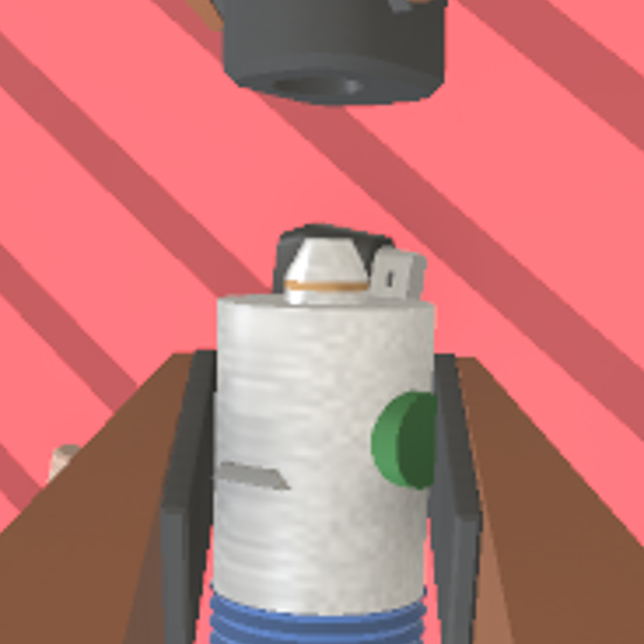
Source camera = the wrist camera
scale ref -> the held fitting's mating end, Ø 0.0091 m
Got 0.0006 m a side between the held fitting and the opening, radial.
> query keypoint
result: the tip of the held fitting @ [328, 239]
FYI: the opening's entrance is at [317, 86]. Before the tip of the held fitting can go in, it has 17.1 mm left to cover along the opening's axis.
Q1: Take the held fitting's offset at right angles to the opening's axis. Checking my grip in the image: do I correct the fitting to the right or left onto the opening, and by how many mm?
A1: Left, 1.5 mm
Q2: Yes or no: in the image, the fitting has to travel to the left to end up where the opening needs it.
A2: Yes
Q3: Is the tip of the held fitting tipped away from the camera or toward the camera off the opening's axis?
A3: Toward
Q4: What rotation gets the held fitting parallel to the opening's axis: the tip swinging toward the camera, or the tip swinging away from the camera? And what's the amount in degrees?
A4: Away, 6.0°
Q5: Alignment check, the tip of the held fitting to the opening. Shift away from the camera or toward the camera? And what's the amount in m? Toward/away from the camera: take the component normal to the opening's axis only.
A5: Away, 0.0038 m
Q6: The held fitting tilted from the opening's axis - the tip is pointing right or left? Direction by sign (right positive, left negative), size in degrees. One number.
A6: 0.4
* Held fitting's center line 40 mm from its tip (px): [317, 598]
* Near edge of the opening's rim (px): [317, 77]
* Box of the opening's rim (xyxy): [270, 77, 364, 94]
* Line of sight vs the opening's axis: 79.8°
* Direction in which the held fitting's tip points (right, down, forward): [0.02, -0.99, -0.15]
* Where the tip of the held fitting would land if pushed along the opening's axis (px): [332, 80]
